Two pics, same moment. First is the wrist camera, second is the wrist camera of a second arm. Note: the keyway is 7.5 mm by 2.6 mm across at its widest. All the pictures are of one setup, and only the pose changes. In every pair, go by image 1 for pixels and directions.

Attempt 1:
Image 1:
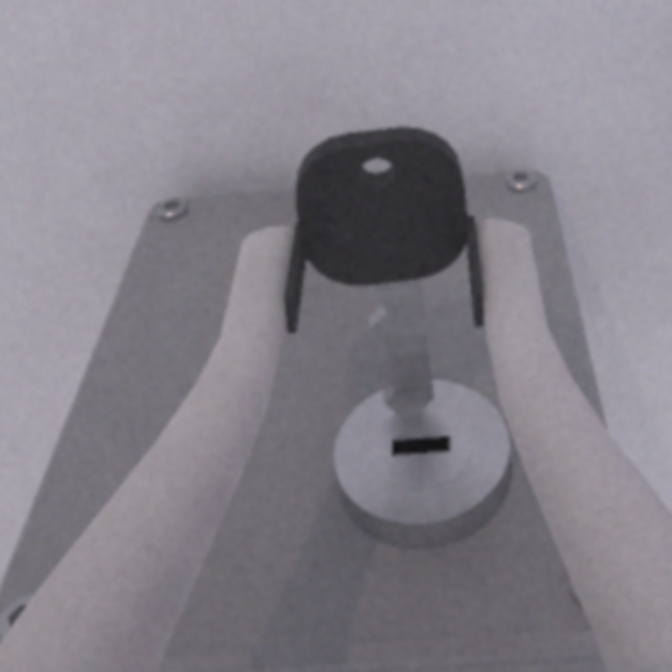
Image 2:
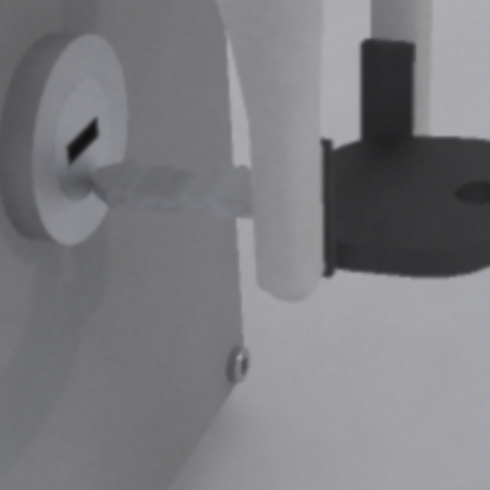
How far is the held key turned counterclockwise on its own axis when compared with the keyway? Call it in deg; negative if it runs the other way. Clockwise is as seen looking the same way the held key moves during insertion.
3

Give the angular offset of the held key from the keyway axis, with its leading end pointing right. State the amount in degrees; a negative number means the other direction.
1

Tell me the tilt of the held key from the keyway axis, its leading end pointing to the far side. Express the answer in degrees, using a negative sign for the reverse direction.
3

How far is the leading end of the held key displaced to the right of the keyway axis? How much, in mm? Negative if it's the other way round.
-1

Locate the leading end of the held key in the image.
(409, 411)

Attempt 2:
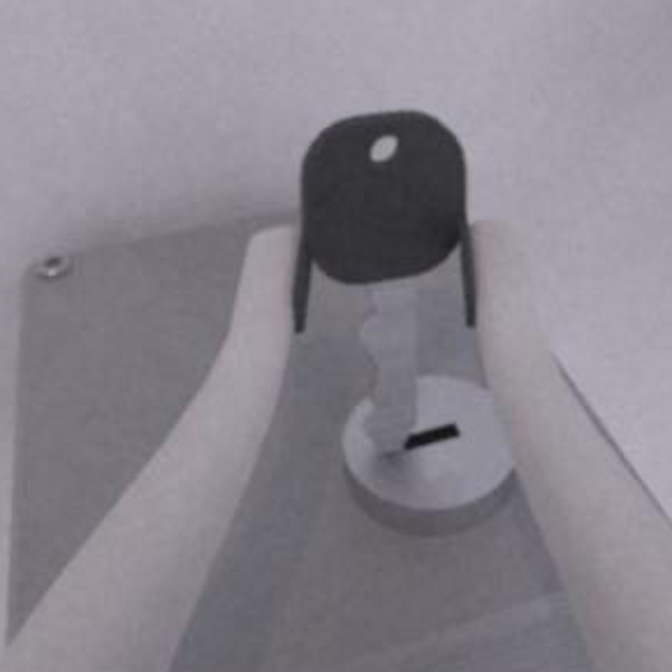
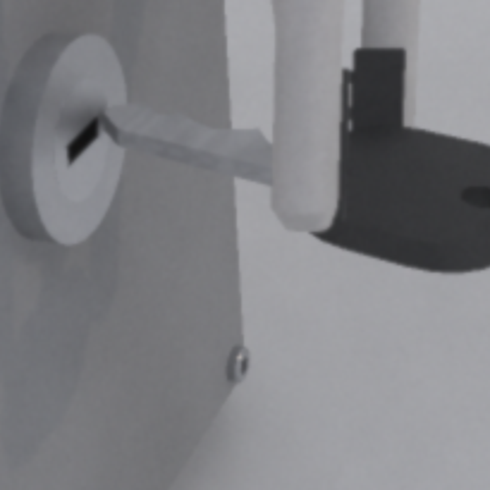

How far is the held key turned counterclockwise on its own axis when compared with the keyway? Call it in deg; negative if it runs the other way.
-1

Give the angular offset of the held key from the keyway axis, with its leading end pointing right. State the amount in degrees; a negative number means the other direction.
-1

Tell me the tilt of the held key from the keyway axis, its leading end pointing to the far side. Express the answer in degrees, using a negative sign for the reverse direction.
-8

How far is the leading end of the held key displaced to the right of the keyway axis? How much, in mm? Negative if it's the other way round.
-5

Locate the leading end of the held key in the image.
(388, 446)

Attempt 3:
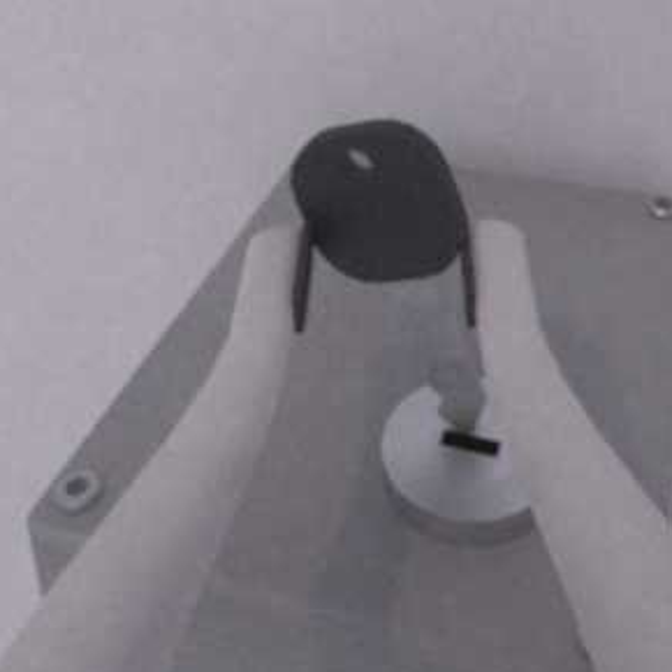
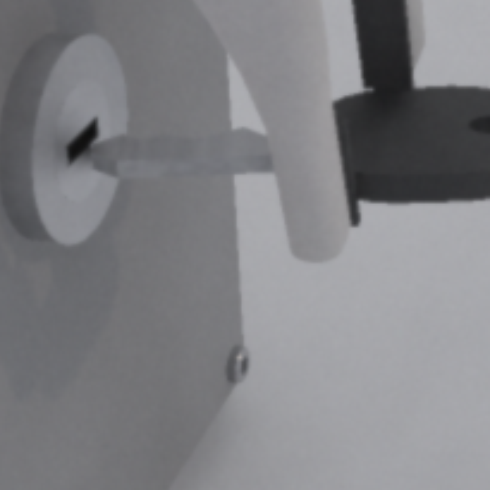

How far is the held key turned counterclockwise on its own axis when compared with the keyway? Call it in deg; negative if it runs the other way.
-1

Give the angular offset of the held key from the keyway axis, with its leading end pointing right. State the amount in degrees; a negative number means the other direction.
18

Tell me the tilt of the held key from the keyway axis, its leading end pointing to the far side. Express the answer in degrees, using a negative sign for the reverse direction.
-6

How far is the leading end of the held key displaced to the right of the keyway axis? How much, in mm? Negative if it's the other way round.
0

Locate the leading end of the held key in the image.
(468, 425)

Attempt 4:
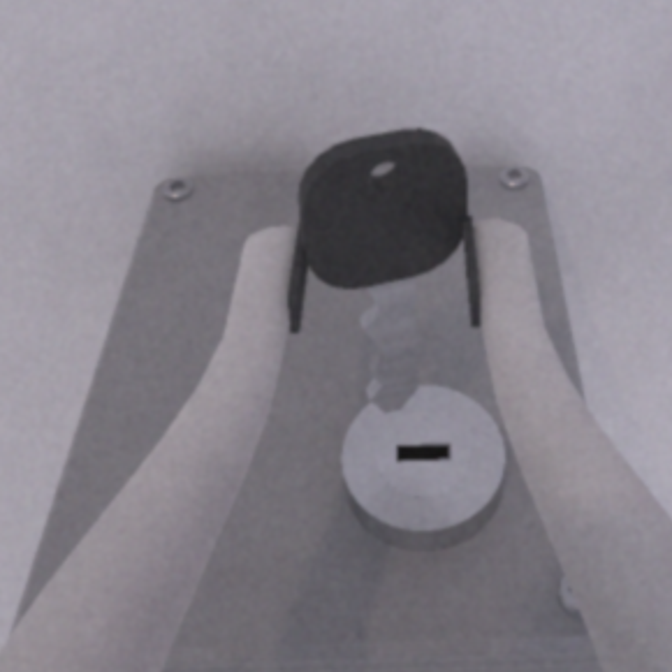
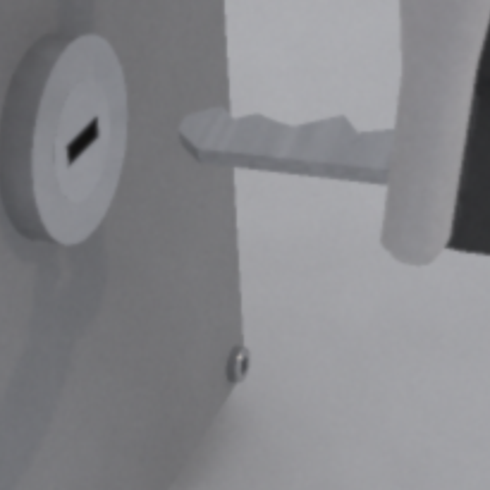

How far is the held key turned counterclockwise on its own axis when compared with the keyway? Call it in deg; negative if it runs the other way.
15

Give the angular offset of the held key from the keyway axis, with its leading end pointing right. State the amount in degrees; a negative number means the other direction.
-1

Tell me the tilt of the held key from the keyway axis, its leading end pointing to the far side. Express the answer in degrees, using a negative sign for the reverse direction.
0

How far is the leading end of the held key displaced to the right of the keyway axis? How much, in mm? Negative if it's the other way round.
-4

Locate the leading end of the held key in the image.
(391, 405)

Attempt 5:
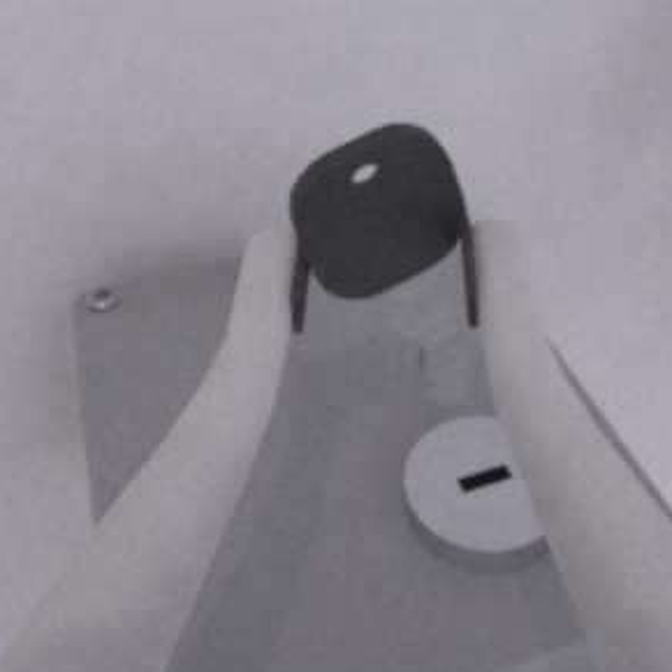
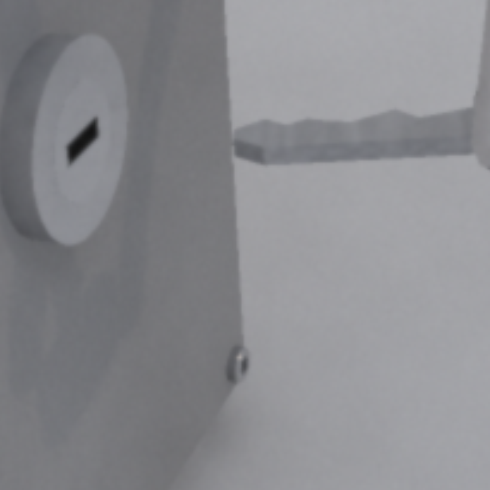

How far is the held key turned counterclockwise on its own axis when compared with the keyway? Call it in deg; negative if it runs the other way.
-1

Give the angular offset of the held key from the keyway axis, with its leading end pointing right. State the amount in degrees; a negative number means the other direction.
16

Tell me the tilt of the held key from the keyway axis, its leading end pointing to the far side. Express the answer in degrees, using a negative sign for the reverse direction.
9

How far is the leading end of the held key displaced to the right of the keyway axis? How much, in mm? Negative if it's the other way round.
-5

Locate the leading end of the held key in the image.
(452, 396)

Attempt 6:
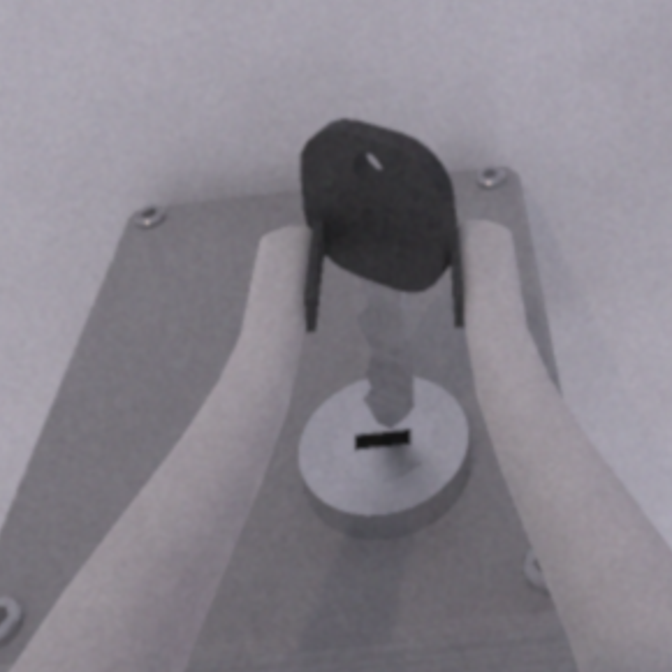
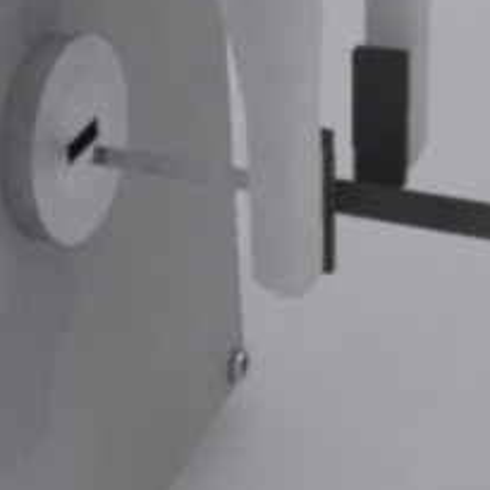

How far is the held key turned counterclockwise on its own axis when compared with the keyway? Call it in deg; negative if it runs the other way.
-31

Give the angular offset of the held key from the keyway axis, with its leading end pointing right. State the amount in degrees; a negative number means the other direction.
-5

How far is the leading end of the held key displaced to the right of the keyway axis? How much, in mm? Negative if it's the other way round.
1

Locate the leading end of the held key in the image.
(388, 420)
